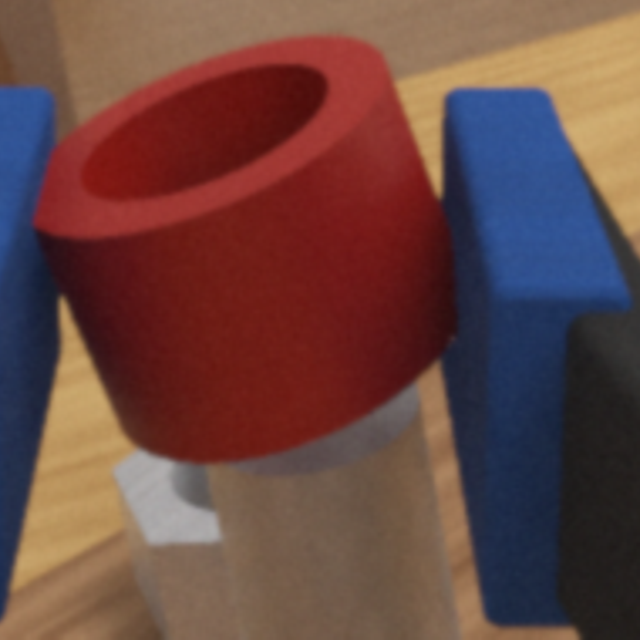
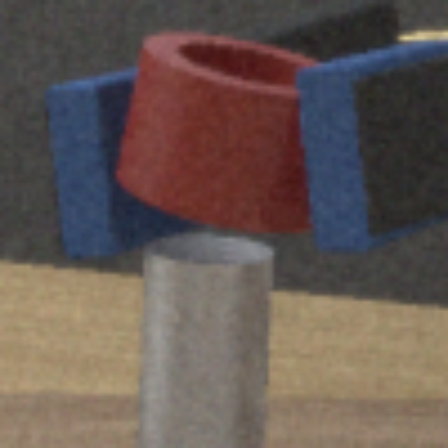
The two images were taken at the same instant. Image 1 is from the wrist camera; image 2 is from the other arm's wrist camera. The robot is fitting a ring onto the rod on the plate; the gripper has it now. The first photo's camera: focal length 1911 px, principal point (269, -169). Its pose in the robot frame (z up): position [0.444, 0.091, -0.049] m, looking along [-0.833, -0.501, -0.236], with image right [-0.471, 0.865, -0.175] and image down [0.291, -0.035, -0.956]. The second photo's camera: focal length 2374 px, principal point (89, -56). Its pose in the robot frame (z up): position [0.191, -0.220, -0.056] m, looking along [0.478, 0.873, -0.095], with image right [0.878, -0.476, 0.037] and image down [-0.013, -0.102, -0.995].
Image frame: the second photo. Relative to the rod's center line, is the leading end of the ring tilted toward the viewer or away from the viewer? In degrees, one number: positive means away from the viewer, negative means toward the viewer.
5
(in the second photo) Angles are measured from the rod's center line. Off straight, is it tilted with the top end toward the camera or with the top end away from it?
Top toward
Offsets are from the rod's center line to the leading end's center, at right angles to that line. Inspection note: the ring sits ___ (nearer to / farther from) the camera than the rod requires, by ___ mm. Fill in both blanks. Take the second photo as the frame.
Farther from, 2 mm
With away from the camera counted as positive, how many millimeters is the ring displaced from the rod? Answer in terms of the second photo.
2 mm
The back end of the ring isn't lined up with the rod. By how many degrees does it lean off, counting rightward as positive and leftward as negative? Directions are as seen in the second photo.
+9°
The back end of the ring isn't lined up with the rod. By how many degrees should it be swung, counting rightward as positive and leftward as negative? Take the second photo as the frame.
-9°
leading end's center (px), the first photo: (292, 345)
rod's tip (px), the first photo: (308, 410)
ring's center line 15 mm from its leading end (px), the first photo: (215, 156)
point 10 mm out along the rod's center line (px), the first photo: (284, 283)
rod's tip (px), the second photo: (209, 249)
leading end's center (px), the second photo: (219, 196)
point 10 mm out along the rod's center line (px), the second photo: (212, 169)
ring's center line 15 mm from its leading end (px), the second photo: (244, 80)
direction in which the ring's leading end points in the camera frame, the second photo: [-0.19, 0.96, 0.18]
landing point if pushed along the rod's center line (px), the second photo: (217, 247)
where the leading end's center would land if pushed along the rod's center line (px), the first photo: (308, 425)
